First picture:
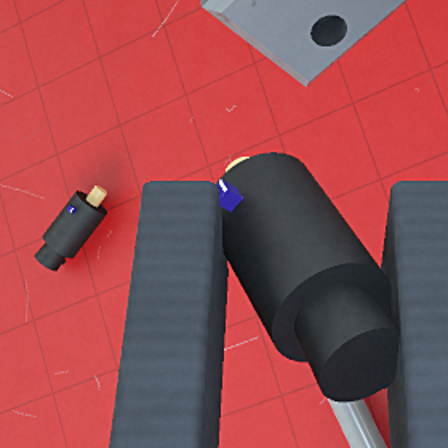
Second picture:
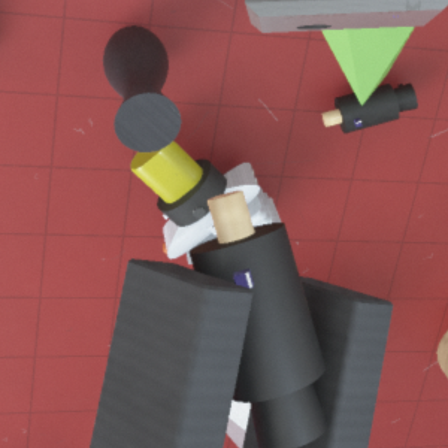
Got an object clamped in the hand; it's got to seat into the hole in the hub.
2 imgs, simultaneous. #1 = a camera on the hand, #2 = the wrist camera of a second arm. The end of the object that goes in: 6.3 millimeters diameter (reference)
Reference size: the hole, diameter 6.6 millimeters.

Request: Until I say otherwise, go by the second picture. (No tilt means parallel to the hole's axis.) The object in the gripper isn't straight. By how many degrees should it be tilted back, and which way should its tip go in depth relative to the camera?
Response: 3°, tip away from the camera
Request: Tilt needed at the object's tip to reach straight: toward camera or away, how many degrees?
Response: Away, 3°
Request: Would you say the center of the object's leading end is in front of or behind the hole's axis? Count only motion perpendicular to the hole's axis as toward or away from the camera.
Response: In front
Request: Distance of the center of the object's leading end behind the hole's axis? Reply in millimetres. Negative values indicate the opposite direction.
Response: -11.2
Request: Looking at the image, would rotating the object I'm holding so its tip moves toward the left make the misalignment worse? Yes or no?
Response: Yes
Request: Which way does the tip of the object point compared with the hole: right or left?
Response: Left
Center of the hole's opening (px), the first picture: (329, 31)
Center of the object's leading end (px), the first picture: (242, 173)
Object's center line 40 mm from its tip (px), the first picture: (358, 354)
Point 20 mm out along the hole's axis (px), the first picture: (356, 104)
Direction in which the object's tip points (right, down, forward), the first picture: [-0.40, -0.60, 0.69]
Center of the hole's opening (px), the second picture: (313, 27)
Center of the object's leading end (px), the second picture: (224, 195)
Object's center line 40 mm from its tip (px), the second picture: (289, 423)
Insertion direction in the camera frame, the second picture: [-0.04, -1.00, 0.05]
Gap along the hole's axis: 29.2 mm
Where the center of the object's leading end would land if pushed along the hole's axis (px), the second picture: (218, 22)
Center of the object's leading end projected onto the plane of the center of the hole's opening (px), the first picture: (215, 57)
